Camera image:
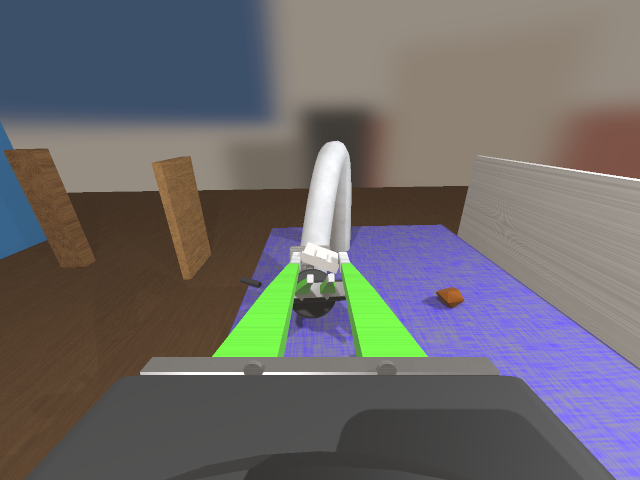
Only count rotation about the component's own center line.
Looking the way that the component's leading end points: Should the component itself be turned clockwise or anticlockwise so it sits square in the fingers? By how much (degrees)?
20° anticlockwise
